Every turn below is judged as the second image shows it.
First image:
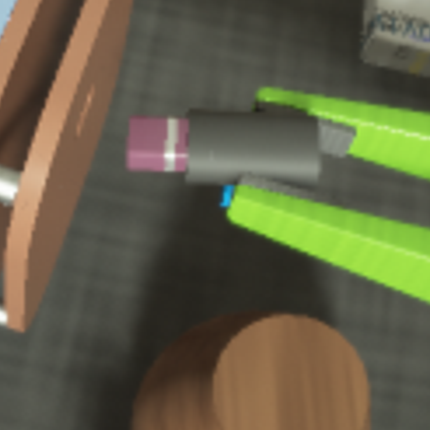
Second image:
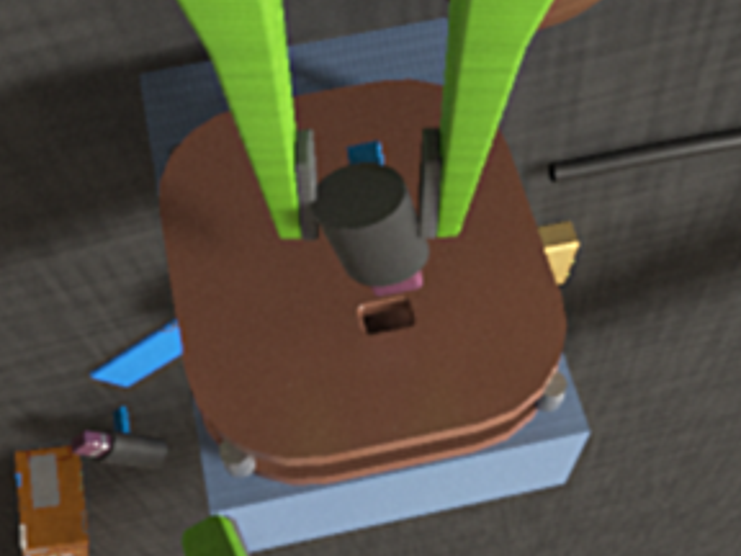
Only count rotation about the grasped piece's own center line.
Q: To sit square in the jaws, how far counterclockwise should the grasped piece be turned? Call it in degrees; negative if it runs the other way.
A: -7
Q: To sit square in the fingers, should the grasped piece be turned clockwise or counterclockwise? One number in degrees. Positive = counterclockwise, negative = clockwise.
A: -7
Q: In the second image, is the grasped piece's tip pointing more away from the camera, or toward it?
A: Away
